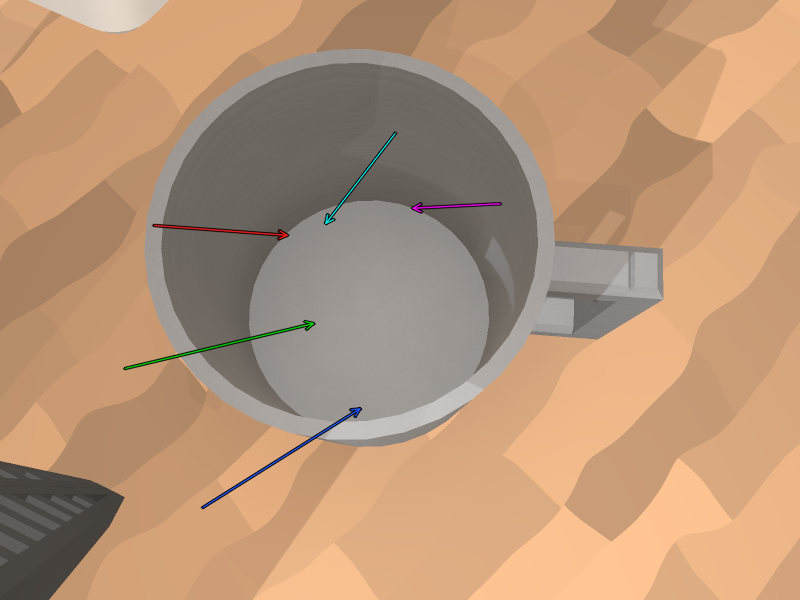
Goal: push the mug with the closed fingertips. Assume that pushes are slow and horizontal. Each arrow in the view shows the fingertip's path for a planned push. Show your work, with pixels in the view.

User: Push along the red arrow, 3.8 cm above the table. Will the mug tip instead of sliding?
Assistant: Center of mass: (384, 291)
Path: (153, 225) to (287, 235)
The push is 3.8 cm up, and the edge of the base is 3.6 cm past the center of mass.
Tipping takes table friction over about 0.9, and most tables have less.
Answer: No
